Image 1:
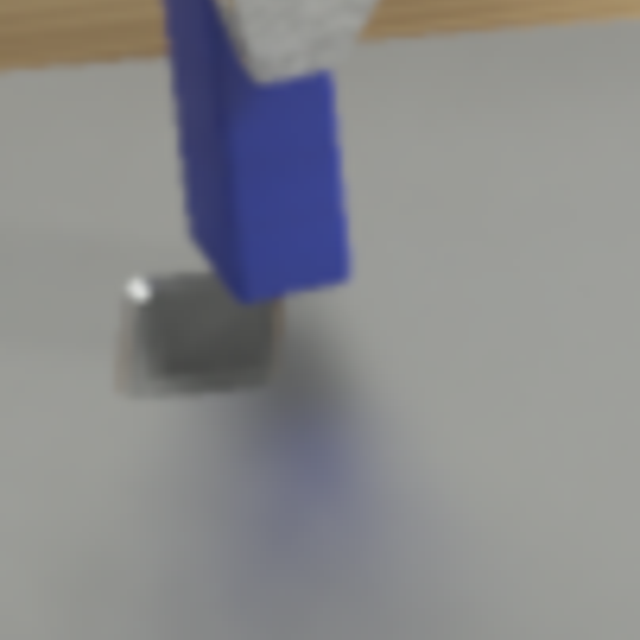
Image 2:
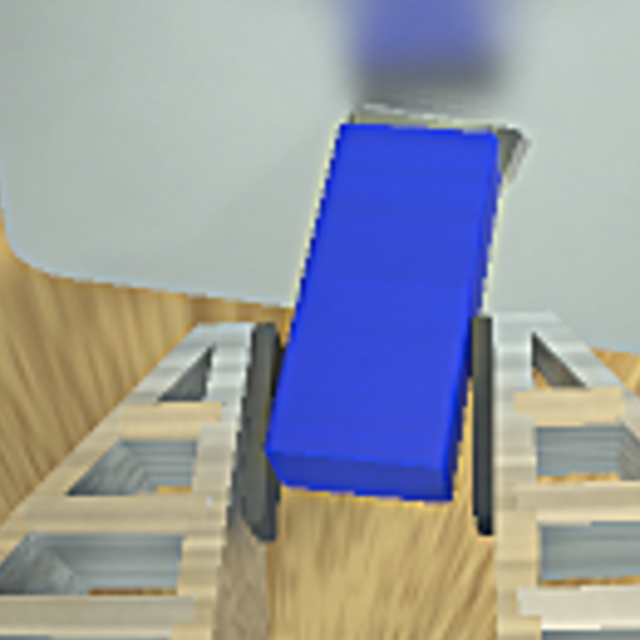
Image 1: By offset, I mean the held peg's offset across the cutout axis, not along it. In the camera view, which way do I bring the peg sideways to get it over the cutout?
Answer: To the left

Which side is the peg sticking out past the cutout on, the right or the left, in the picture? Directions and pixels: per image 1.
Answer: right

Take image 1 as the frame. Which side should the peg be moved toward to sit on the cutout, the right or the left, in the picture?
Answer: left

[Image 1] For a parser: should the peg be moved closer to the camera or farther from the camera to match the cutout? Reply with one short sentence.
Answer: It should be moved closer to the camera.

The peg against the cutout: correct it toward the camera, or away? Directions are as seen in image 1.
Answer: toward the camera

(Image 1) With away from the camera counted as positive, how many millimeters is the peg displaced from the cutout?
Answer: 1.3 mm

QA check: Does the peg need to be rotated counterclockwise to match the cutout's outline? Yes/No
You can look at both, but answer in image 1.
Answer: No

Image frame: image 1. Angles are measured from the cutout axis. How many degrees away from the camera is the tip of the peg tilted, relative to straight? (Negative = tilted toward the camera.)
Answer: -6°

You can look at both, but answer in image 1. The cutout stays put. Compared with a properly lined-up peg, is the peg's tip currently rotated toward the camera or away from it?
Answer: The tip is rotated 6° toward the camera.

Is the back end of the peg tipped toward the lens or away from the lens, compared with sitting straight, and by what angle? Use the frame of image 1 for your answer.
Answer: Away from the lens, 6°
